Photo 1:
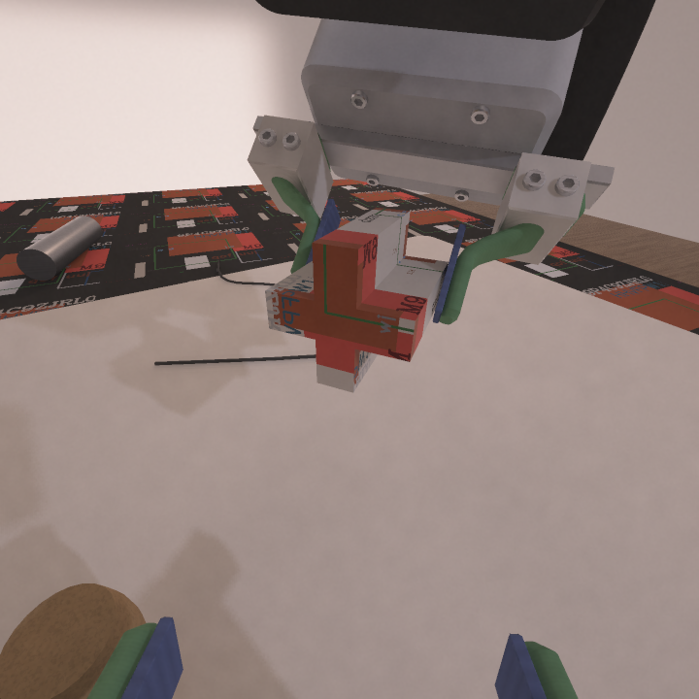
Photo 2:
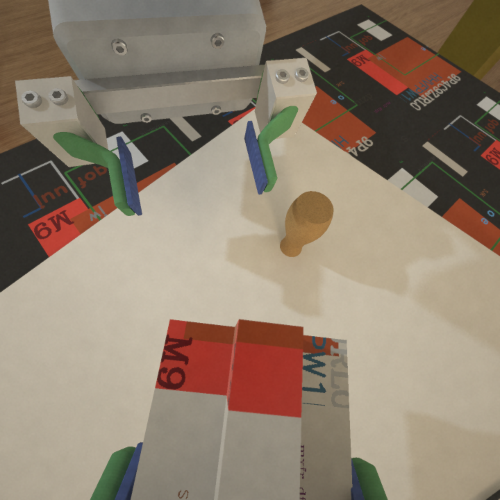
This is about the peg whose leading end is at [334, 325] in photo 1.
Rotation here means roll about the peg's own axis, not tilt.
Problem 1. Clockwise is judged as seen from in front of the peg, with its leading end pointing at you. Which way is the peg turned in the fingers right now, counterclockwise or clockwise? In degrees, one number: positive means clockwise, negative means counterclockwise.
-5

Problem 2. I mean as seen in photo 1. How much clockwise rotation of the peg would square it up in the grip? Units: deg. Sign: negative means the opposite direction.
5
